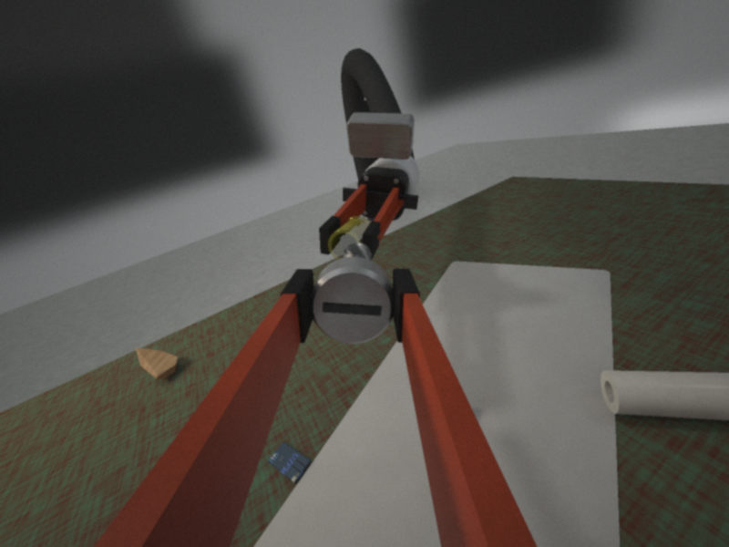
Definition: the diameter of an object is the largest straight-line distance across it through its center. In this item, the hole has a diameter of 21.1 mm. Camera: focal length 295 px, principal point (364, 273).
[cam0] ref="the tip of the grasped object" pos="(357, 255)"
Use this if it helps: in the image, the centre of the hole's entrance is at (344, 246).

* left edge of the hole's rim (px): (331, 245)
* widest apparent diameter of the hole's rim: 28 px
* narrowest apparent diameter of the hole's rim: 26 px
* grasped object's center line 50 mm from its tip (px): (354, 281)
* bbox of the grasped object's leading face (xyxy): [344, 242, 370, 267]
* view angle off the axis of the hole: 21 degrees
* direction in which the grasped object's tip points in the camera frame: [0.00, -0.34, 0.94]
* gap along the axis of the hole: 18.0 mm
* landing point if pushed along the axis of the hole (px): (362, 248)
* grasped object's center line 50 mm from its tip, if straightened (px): (338, 281)

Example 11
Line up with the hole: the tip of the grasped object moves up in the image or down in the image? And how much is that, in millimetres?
up, 1.0 mm

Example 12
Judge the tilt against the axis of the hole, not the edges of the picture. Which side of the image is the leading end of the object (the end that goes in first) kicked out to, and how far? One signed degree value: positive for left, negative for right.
10°

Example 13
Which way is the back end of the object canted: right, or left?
It's canted right.
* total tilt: 10 degrees
